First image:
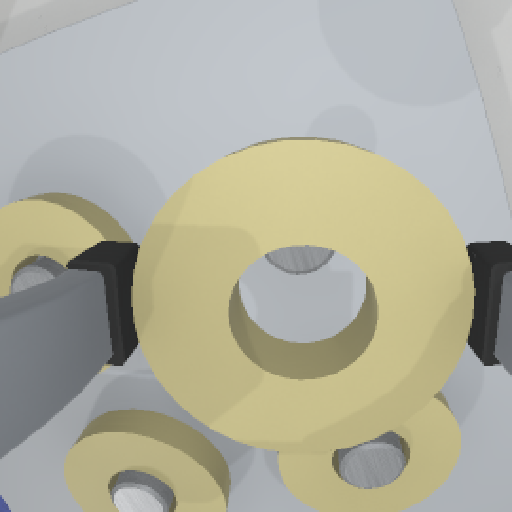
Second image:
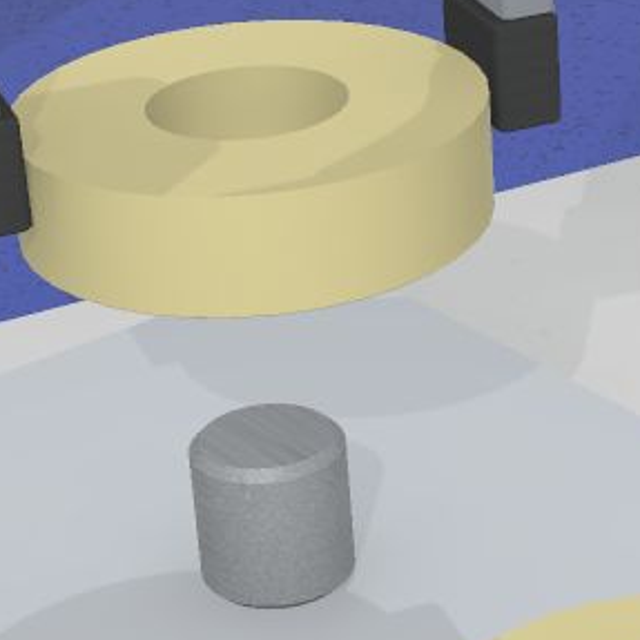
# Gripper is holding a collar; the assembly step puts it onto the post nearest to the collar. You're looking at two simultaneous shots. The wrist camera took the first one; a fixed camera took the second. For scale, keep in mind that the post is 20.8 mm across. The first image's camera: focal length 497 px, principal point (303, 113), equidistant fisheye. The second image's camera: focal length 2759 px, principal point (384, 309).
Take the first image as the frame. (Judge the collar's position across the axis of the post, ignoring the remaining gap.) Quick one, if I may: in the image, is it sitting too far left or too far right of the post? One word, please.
right
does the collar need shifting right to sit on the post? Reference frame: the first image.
no
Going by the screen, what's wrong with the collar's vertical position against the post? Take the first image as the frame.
It's low
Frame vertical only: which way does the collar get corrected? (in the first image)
Toward the top
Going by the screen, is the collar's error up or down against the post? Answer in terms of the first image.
The error is down on the screen.
